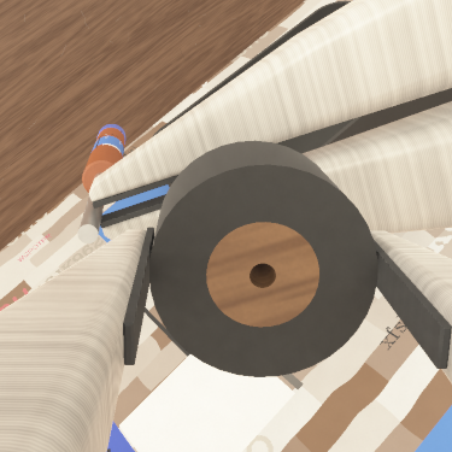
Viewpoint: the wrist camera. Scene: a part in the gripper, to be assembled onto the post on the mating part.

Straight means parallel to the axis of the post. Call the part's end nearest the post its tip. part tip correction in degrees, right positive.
-6
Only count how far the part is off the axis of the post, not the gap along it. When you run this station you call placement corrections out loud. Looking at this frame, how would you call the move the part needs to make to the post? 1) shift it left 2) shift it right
1
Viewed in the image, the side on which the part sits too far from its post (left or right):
Right
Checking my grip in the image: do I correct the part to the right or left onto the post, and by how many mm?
Left, 32 mm
